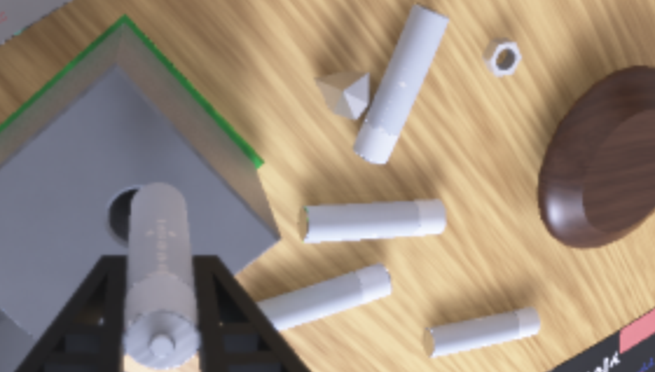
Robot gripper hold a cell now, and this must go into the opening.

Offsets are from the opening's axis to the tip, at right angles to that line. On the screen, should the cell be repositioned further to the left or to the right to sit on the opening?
It should be repositioned further to the left.

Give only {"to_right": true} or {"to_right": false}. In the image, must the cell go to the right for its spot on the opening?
{"to_right": false}

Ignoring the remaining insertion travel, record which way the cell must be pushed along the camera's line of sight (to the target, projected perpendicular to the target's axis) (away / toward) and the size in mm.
Away, 5.8 mm
